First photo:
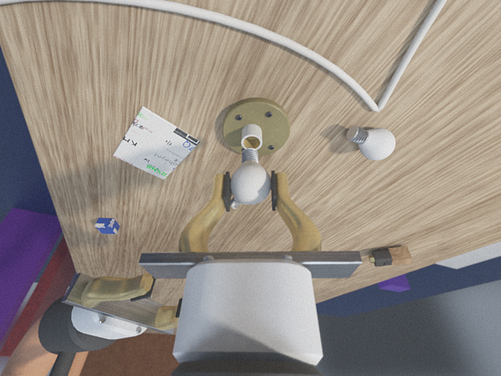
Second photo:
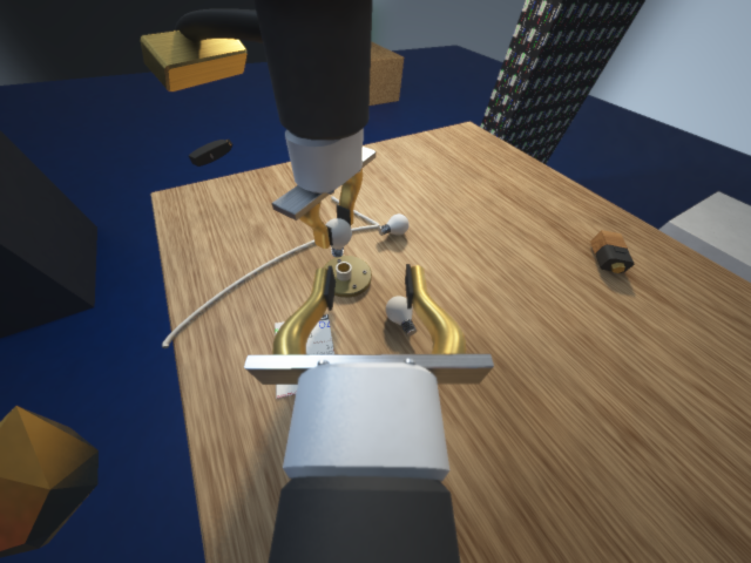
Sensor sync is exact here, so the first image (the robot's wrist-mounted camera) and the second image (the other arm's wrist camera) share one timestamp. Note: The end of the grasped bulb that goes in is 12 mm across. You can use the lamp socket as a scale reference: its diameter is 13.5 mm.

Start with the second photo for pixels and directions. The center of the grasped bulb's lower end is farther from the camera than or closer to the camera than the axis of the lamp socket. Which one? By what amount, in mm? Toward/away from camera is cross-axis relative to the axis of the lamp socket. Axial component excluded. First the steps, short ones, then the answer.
The second photo: leading end at (337, 253), lamp socket at (343, 267)
The first photo: leading end at (249, 153), lamp socket at (251, 143)
Let g be the gap along the axis, d the offset away from the second photo's camera, and s the offset to the right in the second photo
s ≈ -5.6 mm
In the second photo it looks 14.3 mm out along the axis: 0.65 g + 0.76 d + 0.01 s = 14.3
In the first photo it looks 7.4 mm out along the axis: 0.65 g - 0.5 d + 0.57 s = 7.4
Solving: g = 18.6 mm, d = 3.0 mm
So: 3.0 mm farther
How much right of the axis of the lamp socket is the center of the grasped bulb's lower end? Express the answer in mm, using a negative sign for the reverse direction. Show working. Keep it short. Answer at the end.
Leading end at (337, 253), lamp socket at (343, 267)
Gap along the axis ≈ 18.4 mm
Pushed straight in, it lands at (338, 265)
Its miss has a component of 5.3 px left
Scale that way ≈ 0.94 px/mm
Offset = 5.3 / 0.94 = 5.6 mm
So: -5.6
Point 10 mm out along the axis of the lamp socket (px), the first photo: (251, 151)
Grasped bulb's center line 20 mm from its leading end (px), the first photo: (250, 175)
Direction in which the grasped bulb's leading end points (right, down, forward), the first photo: [-0.02, -0.81, 0.59]
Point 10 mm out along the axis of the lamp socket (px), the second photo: (343, 261)
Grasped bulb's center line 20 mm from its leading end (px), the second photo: (337, 239)
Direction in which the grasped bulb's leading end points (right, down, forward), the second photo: [-0.10, 0.60, 0.79]
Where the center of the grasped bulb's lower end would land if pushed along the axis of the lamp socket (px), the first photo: (250, 136)
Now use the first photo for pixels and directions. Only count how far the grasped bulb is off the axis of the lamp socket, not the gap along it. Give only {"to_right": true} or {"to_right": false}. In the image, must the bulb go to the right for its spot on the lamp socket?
{"to_right": true}
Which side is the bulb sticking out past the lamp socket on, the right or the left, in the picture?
left
